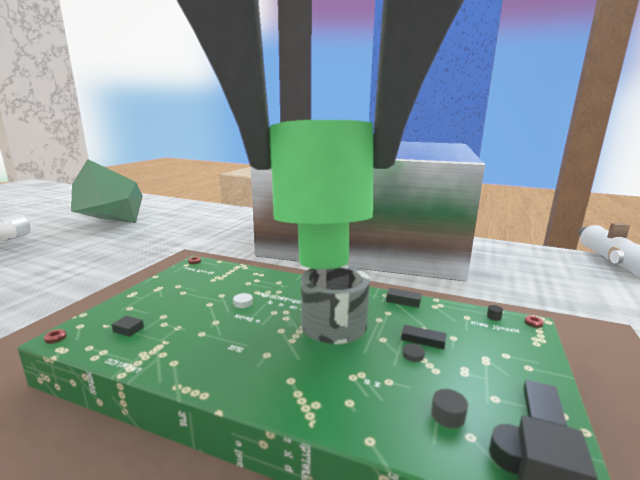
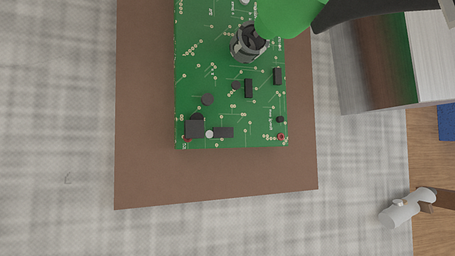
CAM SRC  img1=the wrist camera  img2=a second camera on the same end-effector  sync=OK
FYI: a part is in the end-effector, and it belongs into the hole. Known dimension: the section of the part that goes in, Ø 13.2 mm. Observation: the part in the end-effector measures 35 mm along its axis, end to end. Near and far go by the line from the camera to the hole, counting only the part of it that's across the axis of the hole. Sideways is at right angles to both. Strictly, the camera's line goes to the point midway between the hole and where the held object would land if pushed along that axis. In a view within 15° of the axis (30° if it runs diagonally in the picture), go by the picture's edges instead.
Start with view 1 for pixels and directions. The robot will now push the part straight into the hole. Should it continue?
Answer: Not yet. Swing the part's back end 2 degrees right and 8 degrees towards the camera, pivoting on its leading end. Move the part 3.0 mm right and 6.9 mm towards the camera. Then slide it straight in.
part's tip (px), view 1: (324, 262)
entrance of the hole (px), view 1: (335, 277)
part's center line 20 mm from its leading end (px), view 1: (322, 186)
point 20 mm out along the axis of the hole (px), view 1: (337, 199)
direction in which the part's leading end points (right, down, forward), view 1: [0.02, 0.98, 0.19]
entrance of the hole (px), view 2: (254, 37)
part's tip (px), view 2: (264, 27)
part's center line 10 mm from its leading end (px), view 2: (277, 15)
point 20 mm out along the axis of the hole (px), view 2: (274, 14)
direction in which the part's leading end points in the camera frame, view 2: [-0.42, 0.16, 0.89]
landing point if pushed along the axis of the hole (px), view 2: (263, 28)
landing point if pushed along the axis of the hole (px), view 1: (324, 266)
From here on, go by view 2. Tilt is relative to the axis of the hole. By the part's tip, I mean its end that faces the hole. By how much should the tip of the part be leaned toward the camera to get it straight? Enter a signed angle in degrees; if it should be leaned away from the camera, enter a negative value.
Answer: -8°
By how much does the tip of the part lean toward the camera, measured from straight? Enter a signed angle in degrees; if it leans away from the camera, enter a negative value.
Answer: 8°
